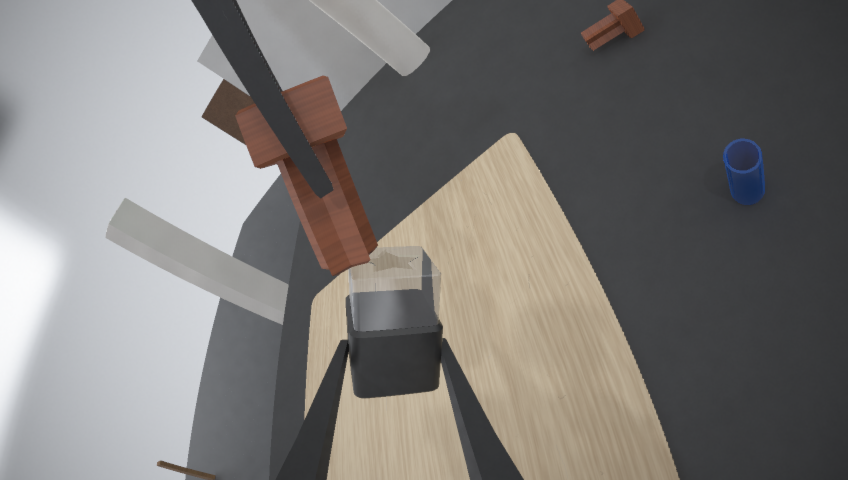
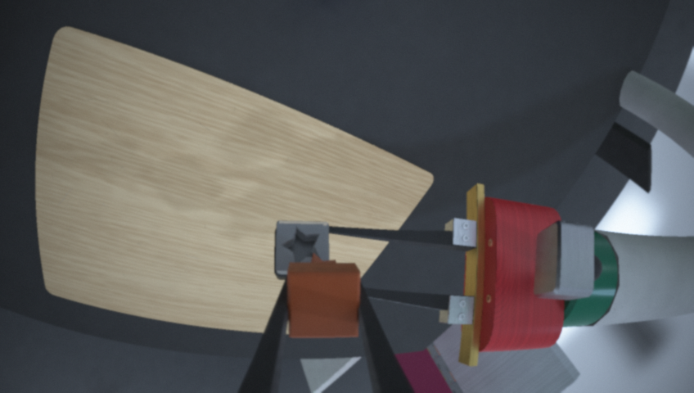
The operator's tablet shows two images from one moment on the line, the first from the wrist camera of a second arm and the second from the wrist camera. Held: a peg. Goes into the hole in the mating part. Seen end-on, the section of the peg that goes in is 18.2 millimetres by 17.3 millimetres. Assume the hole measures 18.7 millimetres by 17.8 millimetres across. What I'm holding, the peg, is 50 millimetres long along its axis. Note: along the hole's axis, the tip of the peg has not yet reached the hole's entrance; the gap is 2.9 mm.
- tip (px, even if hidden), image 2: (319, 270)
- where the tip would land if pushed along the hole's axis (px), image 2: (318, 270)
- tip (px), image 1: (351, 262)
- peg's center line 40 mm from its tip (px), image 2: (322, 297)
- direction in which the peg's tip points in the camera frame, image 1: [0.33, 0.90, 0.30]
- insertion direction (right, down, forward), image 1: [-0.03, 0.95, 0.30]
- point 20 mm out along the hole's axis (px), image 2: (304, 237)
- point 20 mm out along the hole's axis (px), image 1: (391, 197)

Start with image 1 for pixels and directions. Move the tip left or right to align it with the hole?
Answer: right
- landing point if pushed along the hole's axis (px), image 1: (351, 271)
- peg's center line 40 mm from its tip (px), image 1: (297, 130)
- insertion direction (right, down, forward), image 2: [-0.18, 0.33, 0.93]
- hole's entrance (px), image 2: (302, 245)

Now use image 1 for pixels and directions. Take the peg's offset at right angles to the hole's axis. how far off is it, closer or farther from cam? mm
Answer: closer, 9.2 mm

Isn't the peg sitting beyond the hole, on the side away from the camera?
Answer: No
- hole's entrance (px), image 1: (390, 260)

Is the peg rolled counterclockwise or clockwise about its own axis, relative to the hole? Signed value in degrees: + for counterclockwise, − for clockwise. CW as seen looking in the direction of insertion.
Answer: 0

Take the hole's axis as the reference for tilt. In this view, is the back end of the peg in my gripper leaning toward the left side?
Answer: Yes

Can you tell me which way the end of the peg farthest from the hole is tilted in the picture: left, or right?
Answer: Left

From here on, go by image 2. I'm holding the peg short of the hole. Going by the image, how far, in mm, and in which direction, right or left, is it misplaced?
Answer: 8.3 mm, right

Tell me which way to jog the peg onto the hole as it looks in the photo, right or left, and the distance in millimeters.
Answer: Left, 8.3 millimeters
